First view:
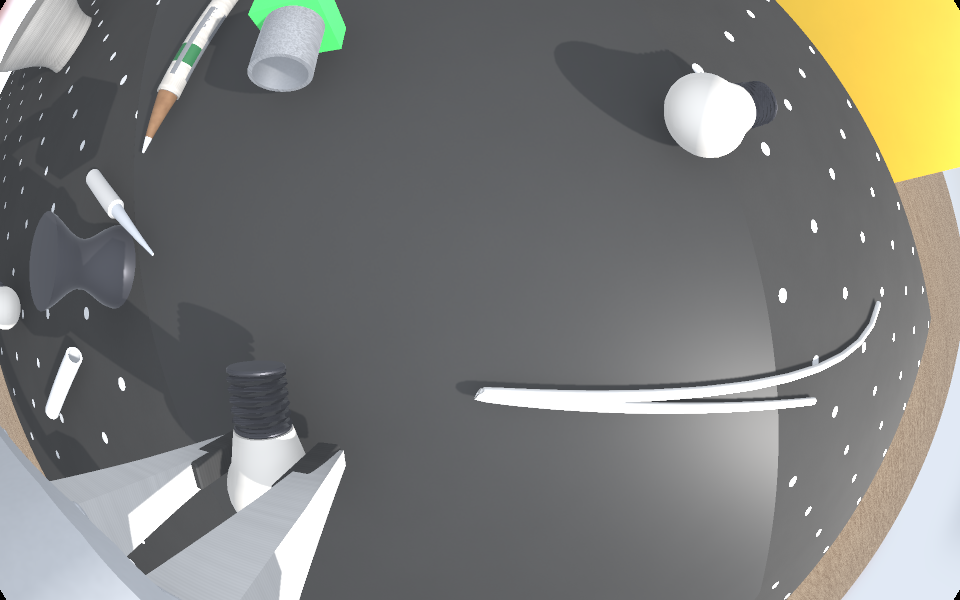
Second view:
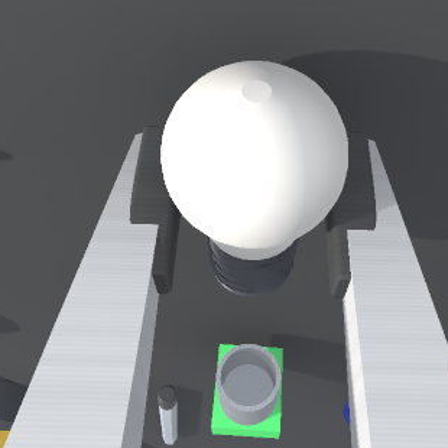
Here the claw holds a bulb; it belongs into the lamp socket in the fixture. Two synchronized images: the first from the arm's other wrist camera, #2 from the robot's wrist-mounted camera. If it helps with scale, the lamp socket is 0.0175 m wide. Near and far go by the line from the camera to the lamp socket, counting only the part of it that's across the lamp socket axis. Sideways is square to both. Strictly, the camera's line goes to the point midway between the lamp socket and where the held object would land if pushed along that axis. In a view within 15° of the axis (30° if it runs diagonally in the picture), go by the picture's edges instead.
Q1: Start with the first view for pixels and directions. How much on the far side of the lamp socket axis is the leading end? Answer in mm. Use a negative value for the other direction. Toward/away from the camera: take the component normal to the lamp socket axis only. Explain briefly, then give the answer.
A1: The first view: leading end at [255, 365], lamp socket at [280, 74]
The second view: leading end at [252, 259], lamp socket at [248, 376]
Let g be the gap along the axis, d the offset away from the first view's camera, and s the offset to the right in the first view
s ≈ -0.2 mm
In the first view it looks 67.0 mm out along the axis: 0.83 g + 0.56 d = 67.0
In the second view it looks 0.1 mm across the axis (right is positive): 0.6 d - 0.8 s = 0.1
Solving: g = 80.8 mm, d = -0.1 mm
Final answer: -0.1
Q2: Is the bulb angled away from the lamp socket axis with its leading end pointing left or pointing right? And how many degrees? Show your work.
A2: Leading end at [255, 365]
30 mm back along its center line: [271, 471]
If it were straight, that would be at [271, 471]
The difference has a component of 0.4 px left
At about 3.42 px/mm, that's 0.4 / 3.42 = 0.1 mm
Its rear end leans asin(0.1 / 30) = 0° that way
Final answer: 0 deg
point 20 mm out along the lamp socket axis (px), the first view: [266, 133]
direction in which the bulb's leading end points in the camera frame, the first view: [-0.01, -1.00, -0.01]
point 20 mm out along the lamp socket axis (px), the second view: [249, 356]
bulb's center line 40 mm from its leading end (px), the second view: [255, 133]
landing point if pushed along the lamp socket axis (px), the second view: [248, 376]
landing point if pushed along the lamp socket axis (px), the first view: [279, 73]
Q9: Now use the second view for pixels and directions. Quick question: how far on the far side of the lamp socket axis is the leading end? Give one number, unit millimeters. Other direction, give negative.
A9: -0.1
